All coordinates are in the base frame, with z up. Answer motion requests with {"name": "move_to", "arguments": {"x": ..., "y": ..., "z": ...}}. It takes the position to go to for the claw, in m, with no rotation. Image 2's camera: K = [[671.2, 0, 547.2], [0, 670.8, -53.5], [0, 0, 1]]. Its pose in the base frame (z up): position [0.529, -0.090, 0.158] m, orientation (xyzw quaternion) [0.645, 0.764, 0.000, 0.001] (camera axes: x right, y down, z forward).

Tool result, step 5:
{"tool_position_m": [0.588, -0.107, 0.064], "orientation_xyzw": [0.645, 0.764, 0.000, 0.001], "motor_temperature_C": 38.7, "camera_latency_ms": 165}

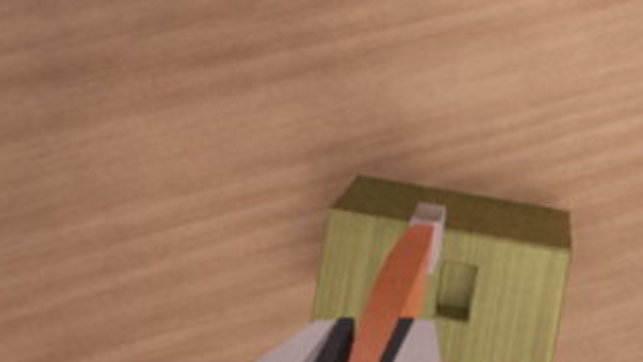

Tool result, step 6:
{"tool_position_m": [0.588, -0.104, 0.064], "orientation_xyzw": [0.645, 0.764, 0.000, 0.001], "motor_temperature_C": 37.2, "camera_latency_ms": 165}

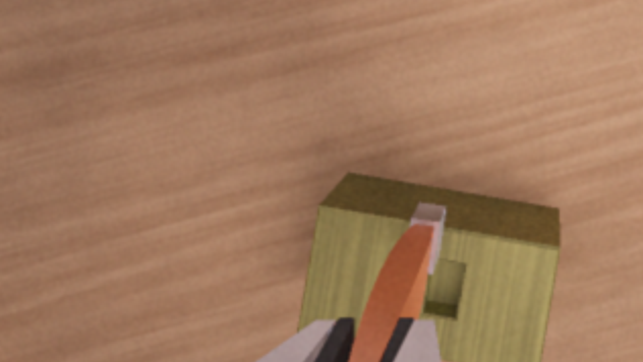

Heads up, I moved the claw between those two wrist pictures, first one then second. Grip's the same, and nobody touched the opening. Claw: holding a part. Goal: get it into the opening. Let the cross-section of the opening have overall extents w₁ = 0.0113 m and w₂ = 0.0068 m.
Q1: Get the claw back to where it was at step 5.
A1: {"name": "move_to", "arguments": {"x": 0.588, "y": -0.107, "z": 0.064}}
